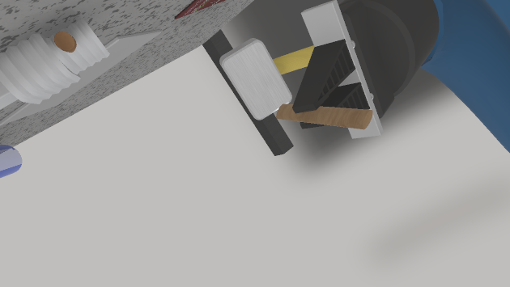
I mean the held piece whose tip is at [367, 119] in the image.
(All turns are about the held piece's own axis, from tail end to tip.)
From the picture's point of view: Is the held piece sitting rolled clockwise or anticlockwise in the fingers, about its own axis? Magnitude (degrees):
anticlockwise, 29°

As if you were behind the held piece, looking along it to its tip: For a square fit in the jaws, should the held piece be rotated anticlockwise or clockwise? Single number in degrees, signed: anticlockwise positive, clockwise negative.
29
